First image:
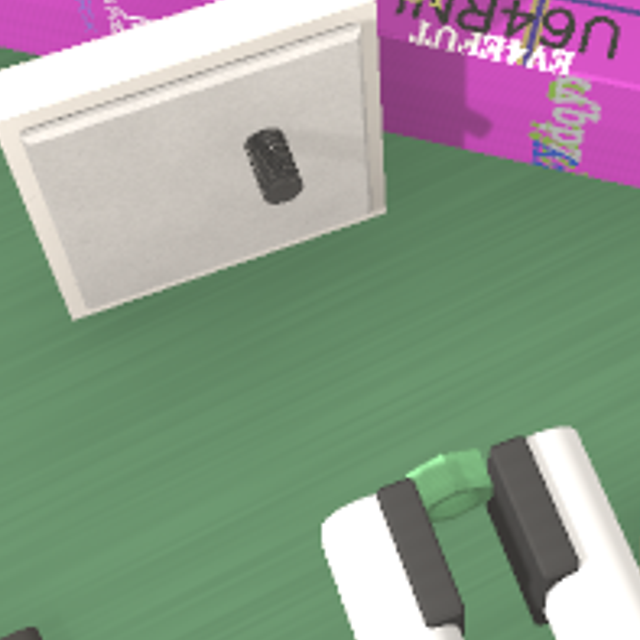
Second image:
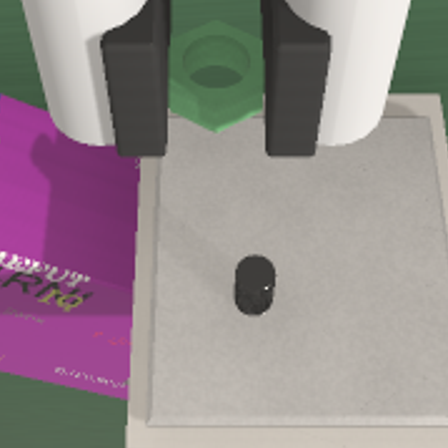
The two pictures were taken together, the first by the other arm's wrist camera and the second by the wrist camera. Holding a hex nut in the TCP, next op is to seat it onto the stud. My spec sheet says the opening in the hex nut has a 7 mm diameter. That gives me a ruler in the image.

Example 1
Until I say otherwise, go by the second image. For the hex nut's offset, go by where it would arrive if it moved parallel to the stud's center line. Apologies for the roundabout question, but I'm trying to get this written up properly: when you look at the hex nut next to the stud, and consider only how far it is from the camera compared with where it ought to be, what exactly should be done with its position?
Move it farther from the camera

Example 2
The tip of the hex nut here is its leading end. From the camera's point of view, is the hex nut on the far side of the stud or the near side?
The near side

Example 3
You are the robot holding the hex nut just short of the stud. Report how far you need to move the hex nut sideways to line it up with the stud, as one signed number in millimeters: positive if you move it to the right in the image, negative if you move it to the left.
+5.9 mm

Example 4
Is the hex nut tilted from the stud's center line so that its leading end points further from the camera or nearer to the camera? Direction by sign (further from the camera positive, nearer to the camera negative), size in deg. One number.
-0.3
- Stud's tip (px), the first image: [284, 193]
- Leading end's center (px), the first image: [441, 467]
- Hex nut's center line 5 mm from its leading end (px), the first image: [455, 504]
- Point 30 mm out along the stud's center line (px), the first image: [358, 385]
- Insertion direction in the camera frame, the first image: [-0.35, -0.78, 0.52]
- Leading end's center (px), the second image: [215, 91]
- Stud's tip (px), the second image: [255, 272]
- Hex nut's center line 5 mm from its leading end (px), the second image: [216, 61]
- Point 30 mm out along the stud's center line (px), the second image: [265, 159]
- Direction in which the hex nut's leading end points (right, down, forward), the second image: [-0.01, 0.56, 0.83]
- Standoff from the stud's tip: 44.1 mm
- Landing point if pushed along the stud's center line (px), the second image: [214, 275]
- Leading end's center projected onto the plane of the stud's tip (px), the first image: [324, 178]

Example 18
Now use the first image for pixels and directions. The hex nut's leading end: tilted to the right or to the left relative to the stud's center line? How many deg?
0.4 degrees right
